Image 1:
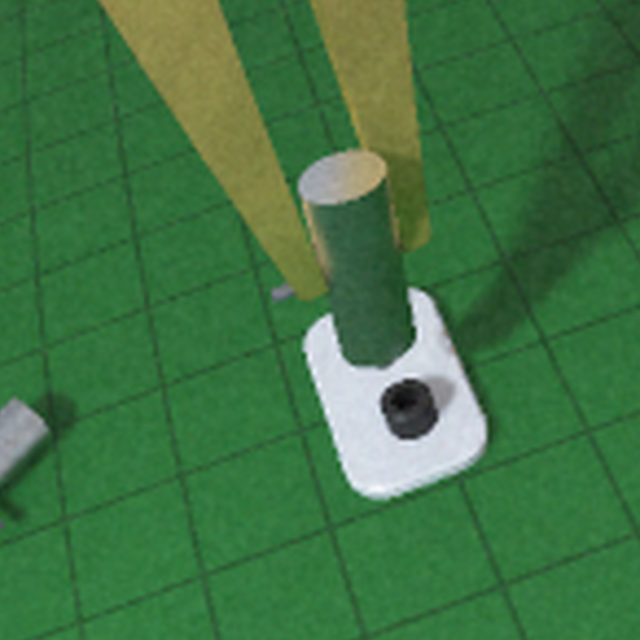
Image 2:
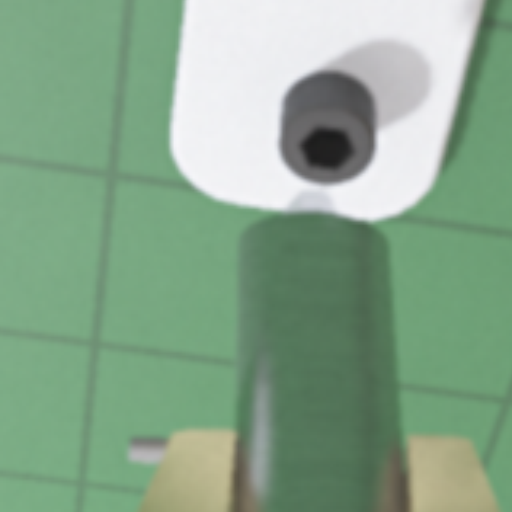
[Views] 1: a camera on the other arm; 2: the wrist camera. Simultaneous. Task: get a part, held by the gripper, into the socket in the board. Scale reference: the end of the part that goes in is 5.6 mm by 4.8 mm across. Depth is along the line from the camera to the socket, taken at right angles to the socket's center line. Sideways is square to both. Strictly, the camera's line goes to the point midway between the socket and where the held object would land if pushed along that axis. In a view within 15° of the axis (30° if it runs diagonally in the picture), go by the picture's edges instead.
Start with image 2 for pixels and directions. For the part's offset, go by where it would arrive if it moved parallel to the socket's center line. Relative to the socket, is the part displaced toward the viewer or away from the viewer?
Toward the viewer
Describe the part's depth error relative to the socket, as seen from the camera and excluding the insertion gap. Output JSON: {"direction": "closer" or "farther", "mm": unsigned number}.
{"direction": "closer", "mm": 1}
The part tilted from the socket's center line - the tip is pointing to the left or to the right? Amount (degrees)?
left, 3°
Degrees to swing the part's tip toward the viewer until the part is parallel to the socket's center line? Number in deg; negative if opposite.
-10
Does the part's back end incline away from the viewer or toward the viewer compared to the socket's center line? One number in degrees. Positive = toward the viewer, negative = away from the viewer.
-10
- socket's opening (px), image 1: (404, 397)
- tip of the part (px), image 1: (382, 359)
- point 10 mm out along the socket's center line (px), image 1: (392, 362)
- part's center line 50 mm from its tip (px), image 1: (342, 177)
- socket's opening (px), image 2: (327, 148)
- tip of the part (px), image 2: (312, 203)
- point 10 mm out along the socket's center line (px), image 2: (325, 210)
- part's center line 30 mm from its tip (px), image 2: (320, 475)
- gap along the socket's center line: 10 mm
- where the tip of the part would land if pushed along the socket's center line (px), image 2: (314, 138)
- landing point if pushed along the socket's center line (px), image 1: (396, 396)
